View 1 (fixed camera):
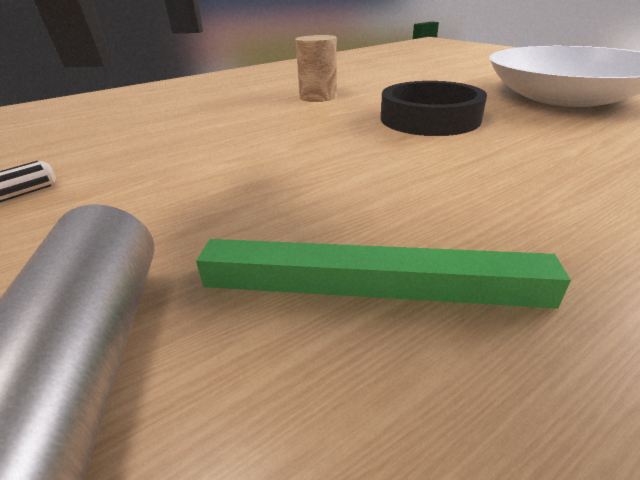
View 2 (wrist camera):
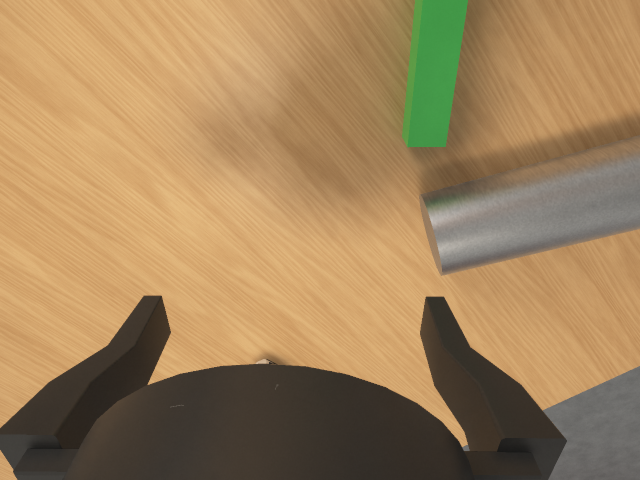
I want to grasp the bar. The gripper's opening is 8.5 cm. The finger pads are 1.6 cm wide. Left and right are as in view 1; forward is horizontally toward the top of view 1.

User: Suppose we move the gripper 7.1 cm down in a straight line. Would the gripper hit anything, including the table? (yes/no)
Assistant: no
